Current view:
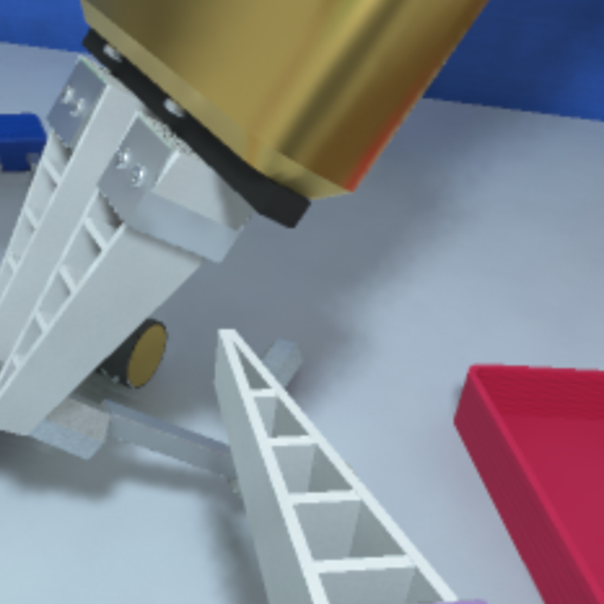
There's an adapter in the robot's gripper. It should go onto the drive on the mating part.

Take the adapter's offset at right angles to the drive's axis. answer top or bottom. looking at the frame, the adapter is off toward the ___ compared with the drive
bottom

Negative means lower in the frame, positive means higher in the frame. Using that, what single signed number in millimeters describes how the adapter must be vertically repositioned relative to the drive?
+4.5 mm

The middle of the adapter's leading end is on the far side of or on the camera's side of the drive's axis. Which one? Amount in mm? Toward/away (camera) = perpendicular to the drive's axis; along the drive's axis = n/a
2.2 mm to the camera's side

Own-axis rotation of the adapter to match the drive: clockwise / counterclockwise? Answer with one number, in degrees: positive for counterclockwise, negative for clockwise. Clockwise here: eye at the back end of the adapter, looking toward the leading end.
-16

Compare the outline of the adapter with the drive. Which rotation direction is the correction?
Clockwise

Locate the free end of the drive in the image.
[101, 415]

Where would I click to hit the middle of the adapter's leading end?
[96, 433]

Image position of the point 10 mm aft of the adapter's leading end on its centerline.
[61, 418]

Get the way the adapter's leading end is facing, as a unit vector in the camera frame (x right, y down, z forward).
[0.84, 0.43, 0.35]

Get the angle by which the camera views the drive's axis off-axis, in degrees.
58

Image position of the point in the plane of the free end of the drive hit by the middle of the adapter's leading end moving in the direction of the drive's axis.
[99, 434]
